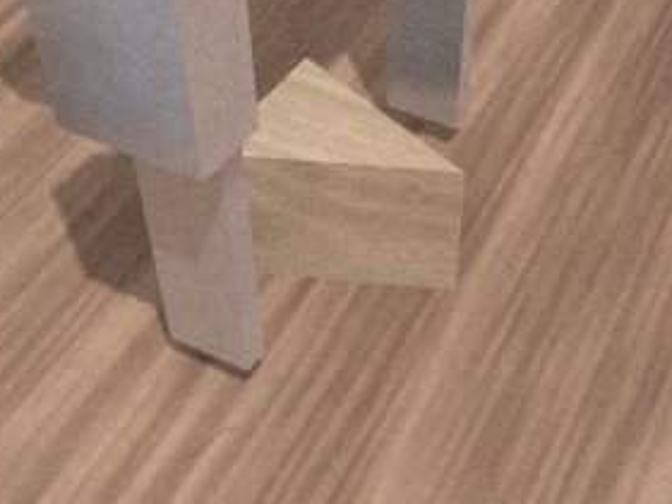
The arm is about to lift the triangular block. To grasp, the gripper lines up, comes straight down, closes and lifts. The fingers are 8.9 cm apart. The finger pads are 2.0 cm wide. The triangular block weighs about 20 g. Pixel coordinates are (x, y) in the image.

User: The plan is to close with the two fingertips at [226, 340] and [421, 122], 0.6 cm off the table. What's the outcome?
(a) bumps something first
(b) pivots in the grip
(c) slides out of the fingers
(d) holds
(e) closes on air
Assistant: d
